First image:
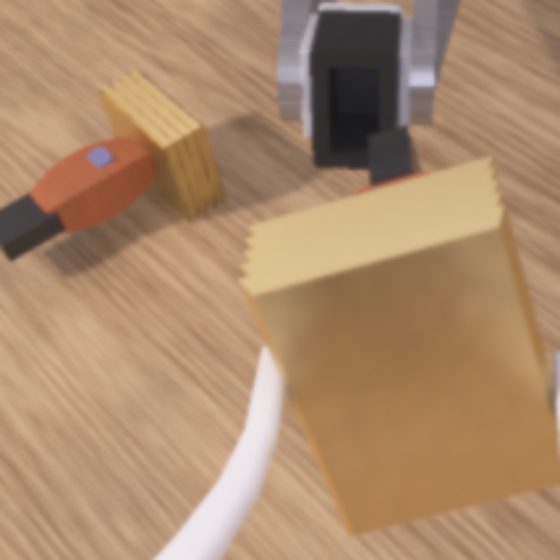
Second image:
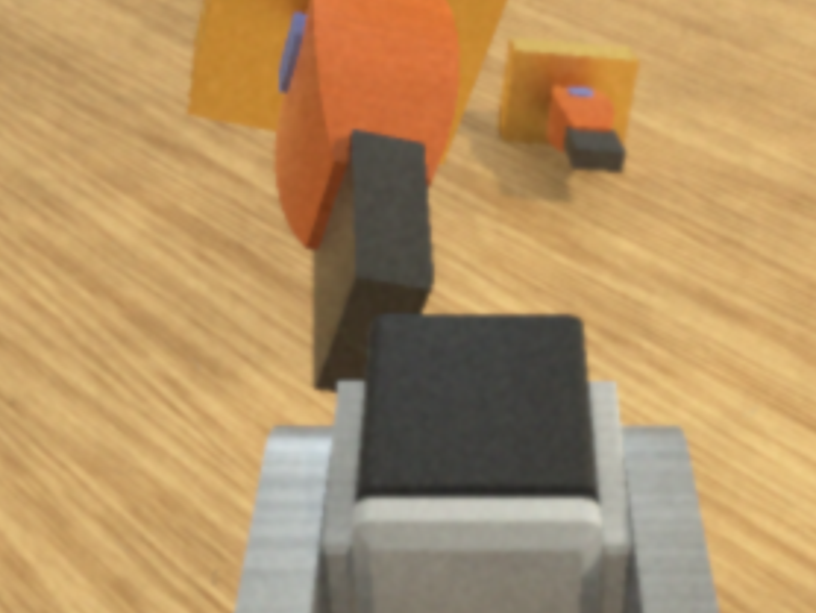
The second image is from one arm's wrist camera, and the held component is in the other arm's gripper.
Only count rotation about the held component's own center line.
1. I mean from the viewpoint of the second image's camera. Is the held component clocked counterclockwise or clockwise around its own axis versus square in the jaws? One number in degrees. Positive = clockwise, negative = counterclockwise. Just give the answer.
17.8
